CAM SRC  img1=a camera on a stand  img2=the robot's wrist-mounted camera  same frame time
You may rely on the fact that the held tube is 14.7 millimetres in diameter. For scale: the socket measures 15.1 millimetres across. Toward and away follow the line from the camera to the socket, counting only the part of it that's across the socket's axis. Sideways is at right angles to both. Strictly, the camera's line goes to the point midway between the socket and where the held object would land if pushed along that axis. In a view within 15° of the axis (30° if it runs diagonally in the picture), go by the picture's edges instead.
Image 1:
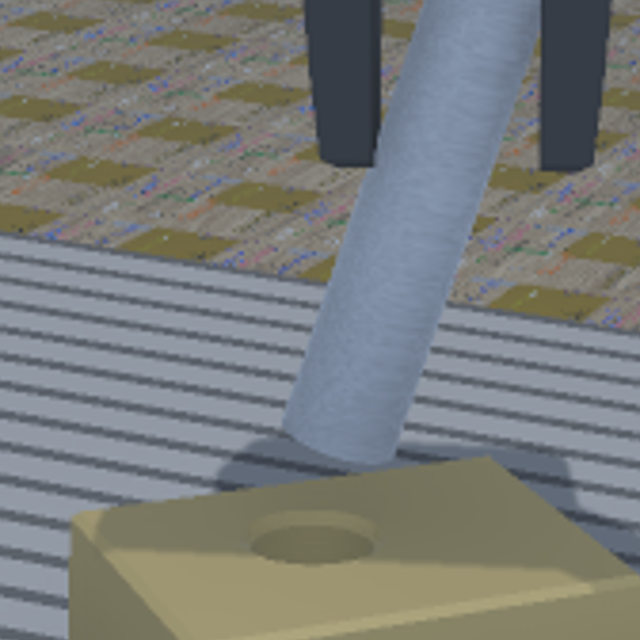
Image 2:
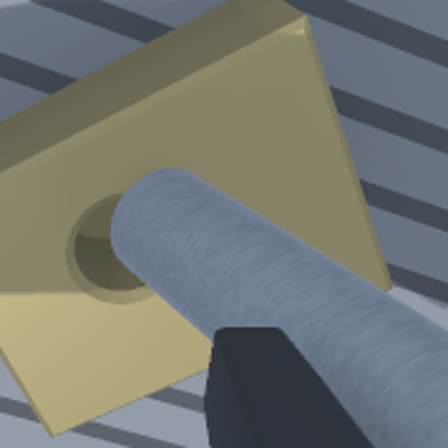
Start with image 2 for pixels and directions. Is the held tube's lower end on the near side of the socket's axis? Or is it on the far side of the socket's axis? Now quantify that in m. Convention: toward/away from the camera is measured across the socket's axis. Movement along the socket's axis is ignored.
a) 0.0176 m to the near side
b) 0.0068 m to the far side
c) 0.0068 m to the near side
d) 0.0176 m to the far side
c
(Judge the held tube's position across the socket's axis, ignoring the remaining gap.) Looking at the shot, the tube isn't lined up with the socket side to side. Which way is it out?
Right
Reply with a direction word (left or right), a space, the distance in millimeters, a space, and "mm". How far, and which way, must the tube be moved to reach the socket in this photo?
left 5.7 mm
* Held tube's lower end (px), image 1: (337, 437)
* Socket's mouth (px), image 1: (312, 536)
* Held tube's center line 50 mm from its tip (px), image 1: (464, 68)
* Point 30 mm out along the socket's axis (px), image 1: (320, 303)
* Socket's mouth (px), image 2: (127, 249)
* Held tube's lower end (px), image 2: (160, 221)
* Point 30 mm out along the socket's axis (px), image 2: (172, 358)
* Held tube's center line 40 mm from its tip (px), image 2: (359, 368)
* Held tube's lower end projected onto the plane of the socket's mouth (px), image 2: (146, 193)
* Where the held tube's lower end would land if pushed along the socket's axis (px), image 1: (335, 511)
